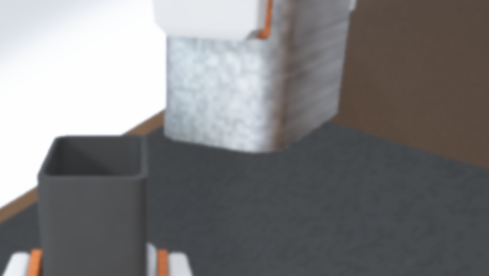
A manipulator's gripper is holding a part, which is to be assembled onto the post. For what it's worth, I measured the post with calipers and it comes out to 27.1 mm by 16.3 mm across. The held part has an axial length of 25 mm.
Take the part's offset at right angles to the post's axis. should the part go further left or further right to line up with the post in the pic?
further left

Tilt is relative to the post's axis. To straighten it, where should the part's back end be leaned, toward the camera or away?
It should be leaned away from the camera.

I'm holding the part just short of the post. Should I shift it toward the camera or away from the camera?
I should shift it toward the camera.
